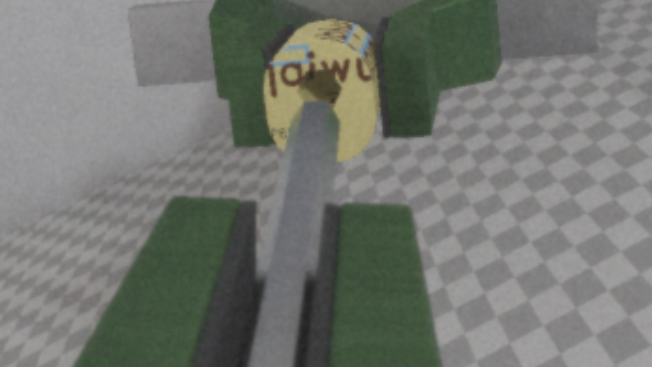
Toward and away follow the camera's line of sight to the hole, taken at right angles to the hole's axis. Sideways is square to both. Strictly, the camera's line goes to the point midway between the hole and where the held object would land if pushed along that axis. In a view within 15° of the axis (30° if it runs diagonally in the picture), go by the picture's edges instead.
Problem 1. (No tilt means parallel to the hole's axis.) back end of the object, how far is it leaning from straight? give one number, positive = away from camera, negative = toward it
+6°

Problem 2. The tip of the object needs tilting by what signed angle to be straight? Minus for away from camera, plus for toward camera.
-6°

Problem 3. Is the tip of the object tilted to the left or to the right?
The tip is tilted to the left.

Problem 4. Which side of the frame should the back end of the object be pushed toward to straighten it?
Left

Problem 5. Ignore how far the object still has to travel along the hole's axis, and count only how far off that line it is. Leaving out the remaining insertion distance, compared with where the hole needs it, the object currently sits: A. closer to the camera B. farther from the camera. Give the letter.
A

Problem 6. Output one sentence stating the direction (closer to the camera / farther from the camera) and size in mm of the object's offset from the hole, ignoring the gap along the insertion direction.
The object is 1.0 mm closer to the camera.

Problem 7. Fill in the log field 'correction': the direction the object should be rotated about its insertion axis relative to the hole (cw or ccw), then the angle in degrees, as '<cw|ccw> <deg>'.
ccw 8

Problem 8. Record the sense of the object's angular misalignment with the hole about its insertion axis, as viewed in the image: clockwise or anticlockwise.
clockwise

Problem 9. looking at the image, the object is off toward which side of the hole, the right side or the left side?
the right side

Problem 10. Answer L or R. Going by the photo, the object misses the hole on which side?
R
